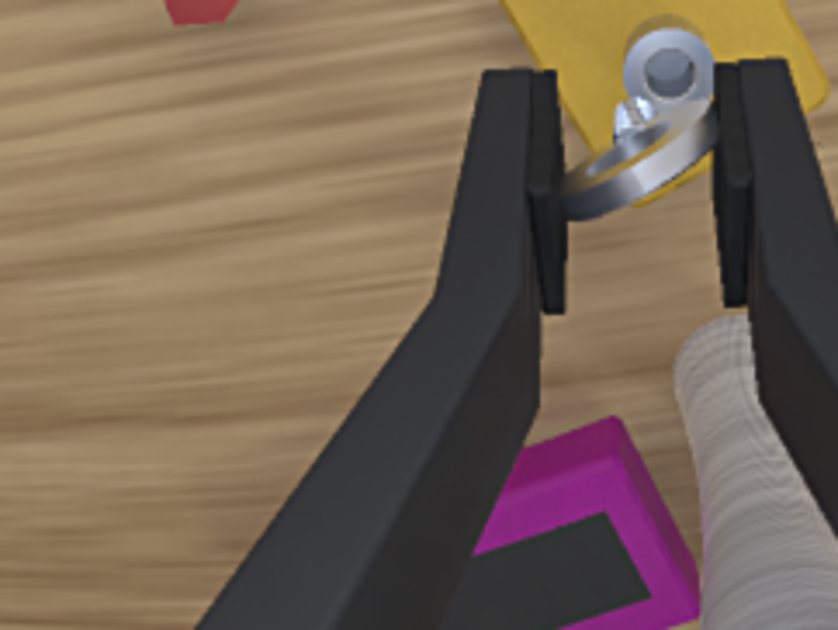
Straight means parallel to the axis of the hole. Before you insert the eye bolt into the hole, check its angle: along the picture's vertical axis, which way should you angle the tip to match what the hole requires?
Up
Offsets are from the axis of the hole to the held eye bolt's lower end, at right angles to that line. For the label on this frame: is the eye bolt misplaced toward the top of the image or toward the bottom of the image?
Bottom
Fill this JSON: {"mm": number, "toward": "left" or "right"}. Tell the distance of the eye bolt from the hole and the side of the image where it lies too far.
{"mm": 4.0, "toward": "left"}
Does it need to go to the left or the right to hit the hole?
right
